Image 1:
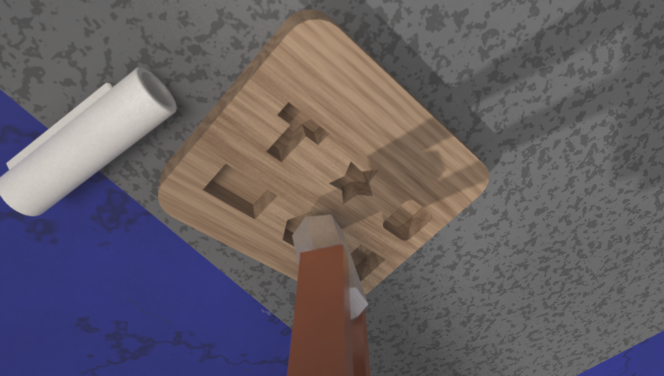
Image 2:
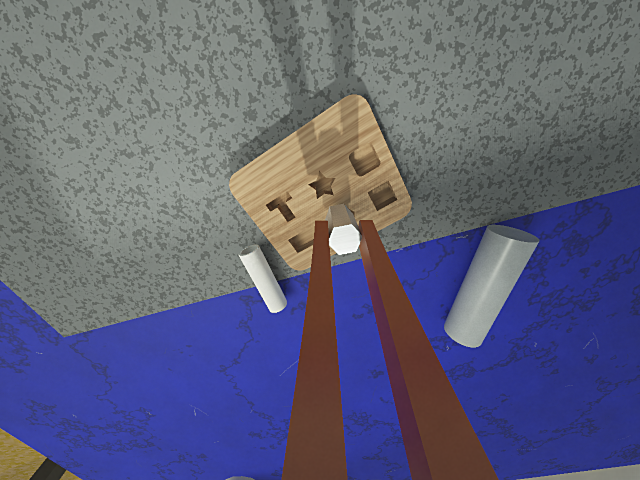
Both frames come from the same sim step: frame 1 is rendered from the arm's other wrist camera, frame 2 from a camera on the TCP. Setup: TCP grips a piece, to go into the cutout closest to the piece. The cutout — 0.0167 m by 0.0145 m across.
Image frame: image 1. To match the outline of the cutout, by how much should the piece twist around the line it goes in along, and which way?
Anticlockwise, 19°.
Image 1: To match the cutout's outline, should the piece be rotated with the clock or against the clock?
against
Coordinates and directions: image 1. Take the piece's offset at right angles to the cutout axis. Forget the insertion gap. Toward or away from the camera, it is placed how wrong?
Too much toward the camera
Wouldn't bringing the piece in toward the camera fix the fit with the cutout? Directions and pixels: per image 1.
No
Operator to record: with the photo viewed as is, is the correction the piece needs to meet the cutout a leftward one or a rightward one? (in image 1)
Leftward
